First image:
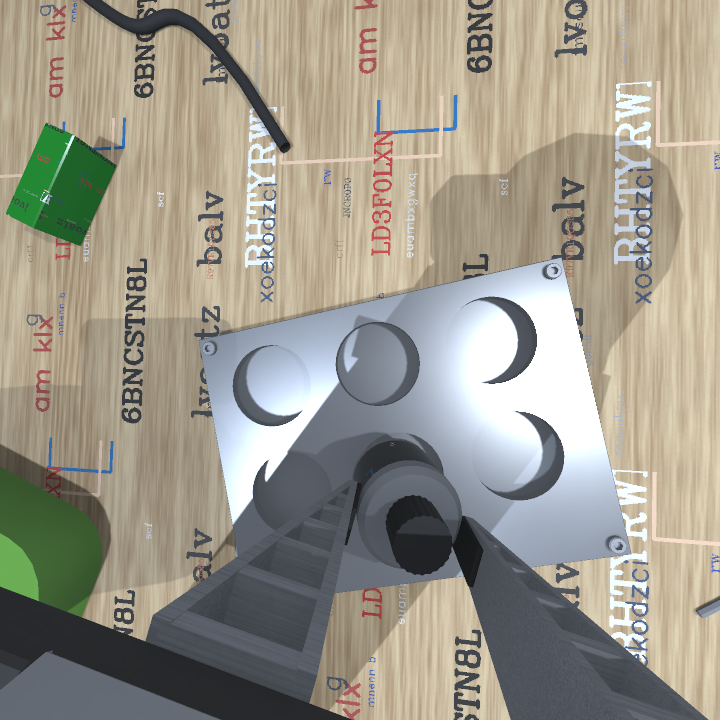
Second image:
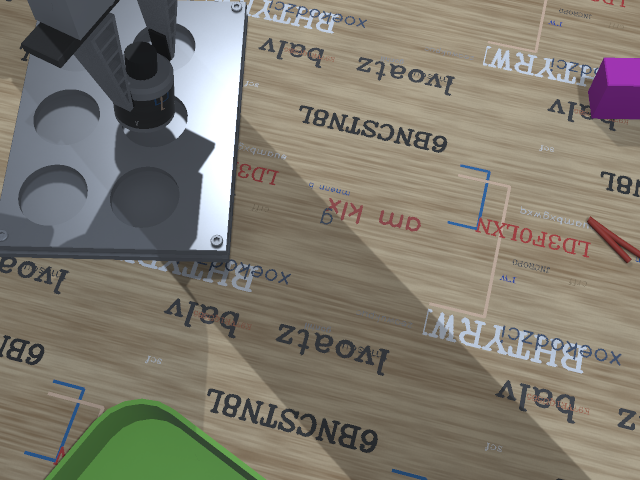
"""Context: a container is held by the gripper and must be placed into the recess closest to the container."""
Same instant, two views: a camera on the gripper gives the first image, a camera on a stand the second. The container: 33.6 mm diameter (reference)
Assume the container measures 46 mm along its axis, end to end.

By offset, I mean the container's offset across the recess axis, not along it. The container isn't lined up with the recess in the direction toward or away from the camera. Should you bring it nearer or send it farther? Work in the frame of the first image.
Farther
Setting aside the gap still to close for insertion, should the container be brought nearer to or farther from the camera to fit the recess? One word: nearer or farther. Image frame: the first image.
farther
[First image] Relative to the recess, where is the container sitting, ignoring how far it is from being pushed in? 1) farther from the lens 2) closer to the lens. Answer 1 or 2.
2
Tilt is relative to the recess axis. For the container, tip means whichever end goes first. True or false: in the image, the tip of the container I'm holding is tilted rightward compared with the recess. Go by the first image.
False
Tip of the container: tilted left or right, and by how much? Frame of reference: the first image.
Left by 11.1°
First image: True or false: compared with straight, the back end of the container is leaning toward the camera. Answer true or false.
false
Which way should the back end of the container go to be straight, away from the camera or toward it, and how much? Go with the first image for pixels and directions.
Toward the camera, 4.0 degrees.
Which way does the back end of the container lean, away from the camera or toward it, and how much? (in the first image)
Away from the camera, 4.0 degrees.
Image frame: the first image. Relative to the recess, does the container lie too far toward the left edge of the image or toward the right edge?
It lies too far toward the left edge.
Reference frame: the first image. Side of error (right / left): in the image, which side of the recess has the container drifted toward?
Left
